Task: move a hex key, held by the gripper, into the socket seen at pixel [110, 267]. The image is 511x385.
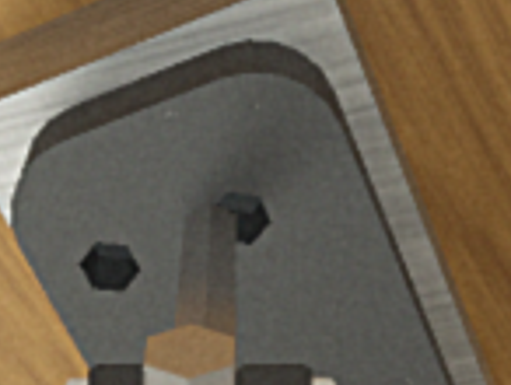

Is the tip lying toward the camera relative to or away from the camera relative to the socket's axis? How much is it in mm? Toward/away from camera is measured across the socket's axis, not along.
toward, 7.7 mm
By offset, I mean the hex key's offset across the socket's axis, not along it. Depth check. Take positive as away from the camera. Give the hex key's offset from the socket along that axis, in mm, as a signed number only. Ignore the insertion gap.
-7.7
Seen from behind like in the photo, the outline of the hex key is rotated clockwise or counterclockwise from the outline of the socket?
clockwise
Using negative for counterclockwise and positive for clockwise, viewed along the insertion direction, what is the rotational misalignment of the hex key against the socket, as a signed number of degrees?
+22.8°
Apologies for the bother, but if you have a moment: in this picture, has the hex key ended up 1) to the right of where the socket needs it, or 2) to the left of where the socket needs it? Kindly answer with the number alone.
1
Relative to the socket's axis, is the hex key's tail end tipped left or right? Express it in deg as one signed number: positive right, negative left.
0.0
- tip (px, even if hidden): [210, 226]
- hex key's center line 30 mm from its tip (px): [204, 356]
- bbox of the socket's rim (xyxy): [80, 242, 139, 291]
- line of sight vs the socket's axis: 29.7 deg
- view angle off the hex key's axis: 27.4 deg
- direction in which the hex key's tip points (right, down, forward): [0.00, -0.49, 0.87]
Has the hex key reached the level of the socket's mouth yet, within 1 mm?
yes
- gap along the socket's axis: 0.2 mm
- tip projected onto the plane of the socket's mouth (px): [210, 226]
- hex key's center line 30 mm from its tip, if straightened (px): [204, 356]
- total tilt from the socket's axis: 0.0 deg
